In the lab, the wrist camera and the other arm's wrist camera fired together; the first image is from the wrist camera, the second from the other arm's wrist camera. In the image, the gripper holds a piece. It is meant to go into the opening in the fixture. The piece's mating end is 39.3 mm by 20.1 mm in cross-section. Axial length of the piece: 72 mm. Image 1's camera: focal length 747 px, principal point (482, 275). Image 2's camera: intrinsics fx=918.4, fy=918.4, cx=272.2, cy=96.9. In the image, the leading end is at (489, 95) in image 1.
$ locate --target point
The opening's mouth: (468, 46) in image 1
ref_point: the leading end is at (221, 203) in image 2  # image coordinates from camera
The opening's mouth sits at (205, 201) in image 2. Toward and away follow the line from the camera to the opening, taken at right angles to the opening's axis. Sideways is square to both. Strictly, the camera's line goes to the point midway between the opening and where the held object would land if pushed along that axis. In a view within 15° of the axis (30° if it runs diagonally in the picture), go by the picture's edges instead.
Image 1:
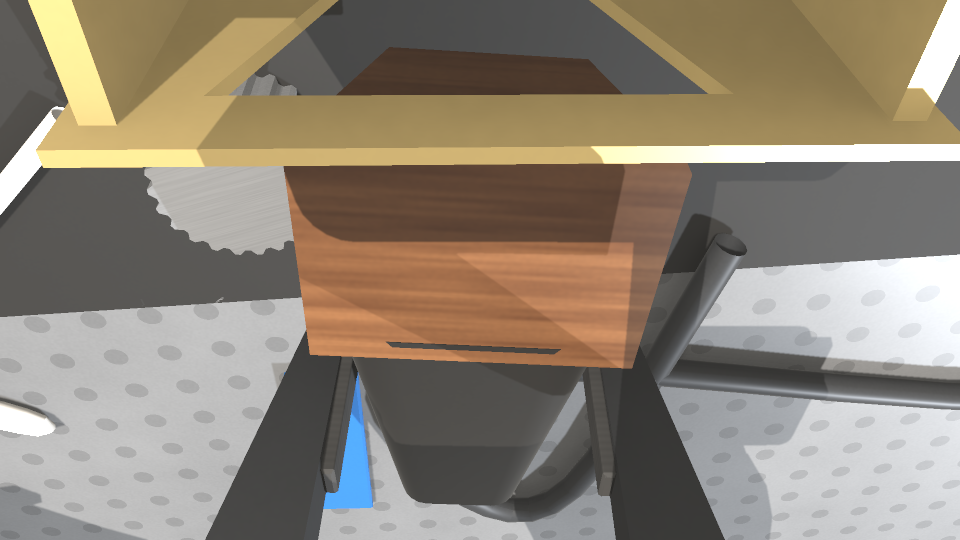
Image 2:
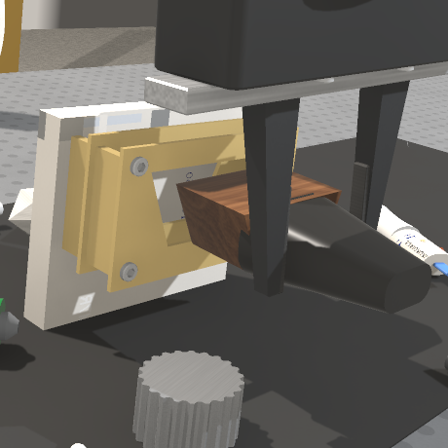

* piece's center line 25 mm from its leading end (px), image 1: (475, 272)
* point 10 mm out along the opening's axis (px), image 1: (467, 132)
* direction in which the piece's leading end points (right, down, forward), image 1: [0.06, -0.73, -0.68]
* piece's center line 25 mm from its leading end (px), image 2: (278, 229)
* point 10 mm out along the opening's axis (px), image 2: (227, 211)
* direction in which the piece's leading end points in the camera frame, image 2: [-0.69, -0.22, 0.69]
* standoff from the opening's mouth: 5.1 mm
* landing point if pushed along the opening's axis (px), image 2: (210, 198)
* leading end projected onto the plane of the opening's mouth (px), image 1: (491, 49)
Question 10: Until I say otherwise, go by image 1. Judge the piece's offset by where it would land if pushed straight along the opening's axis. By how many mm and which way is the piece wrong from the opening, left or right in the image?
2.3 mm right
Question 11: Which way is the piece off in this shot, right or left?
It's off to the right.
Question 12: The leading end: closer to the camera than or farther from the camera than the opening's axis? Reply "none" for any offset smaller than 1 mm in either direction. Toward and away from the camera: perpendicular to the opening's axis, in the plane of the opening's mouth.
none
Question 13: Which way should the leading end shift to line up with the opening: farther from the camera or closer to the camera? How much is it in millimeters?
0.5 mm farther
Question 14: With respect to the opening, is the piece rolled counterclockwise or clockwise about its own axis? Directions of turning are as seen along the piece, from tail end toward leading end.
counterclockwise
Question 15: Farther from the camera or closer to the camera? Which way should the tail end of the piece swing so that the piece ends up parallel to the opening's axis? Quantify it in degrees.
0 deg
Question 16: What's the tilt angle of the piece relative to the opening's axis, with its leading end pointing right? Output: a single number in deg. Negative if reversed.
+2
